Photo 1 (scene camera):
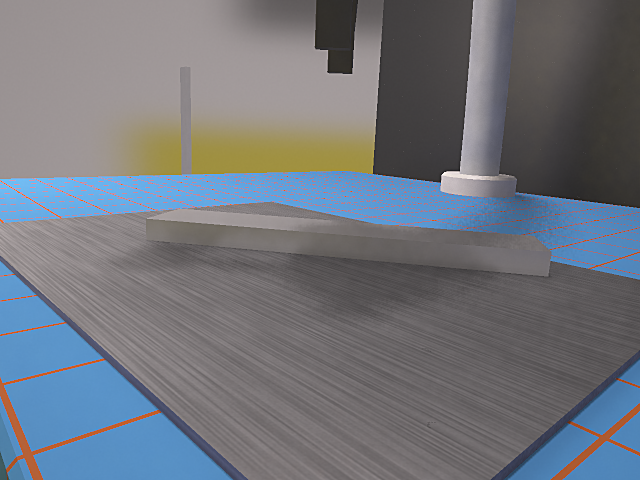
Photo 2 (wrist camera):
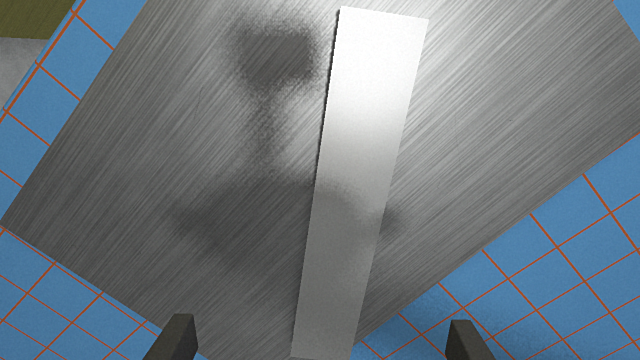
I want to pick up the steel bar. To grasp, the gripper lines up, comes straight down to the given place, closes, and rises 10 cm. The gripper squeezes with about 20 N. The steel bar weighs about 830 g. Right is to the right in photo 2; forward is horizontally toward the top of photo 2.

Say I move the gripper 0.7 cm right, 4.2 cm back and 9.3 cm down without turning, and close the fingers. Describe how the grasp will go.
It swings in the fingers, since they grip too far from its center of mass.

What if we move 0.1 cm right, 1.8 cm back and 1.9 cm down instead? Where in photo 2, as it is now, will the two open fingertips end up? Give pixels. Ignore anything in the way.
(222, 329) and (426, 333)

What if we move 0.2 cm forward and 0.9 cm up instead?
(183, 352) and (459, 358)

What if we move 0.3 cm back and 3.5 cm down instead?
(227, 271) and (417, 275)

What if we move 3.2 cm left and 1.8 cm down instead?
(126, 293) and (342, 297)
